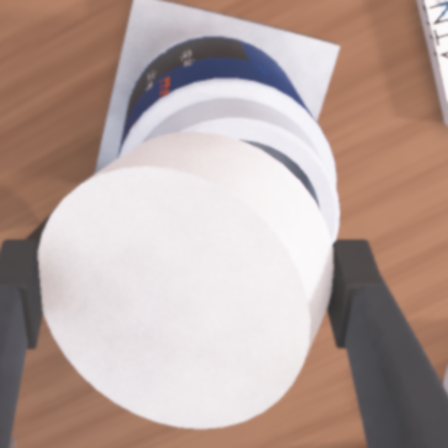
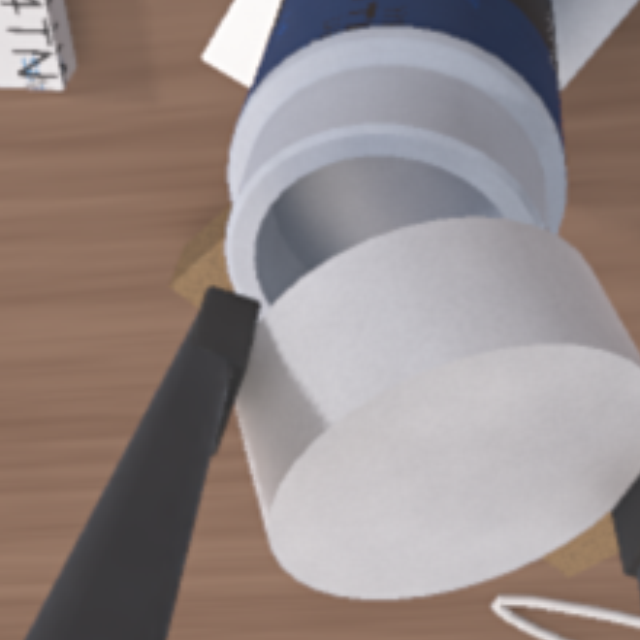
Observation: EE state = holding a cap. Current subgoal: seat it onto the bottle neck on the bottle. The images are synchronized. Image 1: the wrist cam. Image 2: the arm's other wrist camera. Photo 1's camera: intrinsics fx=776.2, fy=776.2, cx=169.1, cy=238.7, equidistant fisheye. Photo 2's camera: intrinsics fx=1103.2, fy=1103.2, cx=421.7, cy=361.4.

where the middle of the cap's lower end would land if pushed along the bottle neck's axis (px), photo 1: (202, 223)
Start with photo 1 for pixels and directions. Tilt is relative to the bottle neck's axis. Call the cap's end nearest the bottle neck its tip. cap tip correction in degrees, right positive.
-22
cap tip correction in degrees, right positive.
-22
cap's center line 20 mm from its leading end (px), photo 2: (464, 466)
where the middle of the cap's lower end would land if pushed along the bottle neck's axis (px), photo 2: (427, 286)
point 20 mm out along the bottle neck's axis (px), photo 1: (239, 262)
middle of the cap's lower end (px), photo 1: (205, 257)
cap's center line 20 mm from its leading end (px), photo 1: (171, 299)
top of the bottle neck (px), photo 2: (386, 271)
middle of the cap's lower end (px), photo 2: (421, 360)
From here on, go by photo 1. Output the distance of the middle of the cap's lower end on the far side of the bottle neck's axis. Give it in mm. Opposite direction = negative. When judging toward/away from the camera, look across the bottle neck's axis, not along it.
-1.4
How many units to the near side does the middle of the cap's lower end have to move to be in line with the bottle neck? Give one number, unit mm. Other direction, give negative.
-1.4
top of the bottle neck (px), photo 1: (232, 224)
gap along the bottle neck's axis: 18.1 mm
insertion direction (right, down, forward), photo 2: [0.05, -0.67, 0.74]
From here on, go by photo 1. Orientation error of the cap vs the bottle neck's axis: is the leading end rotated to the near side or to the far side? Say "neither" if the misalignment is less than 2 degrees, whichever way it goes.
far side
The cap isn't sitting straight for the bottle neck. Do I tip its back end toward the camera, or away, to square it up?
Away
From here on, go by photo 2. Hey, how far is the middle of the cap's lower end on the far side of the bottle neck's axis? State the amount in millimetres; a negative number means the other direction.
2.2
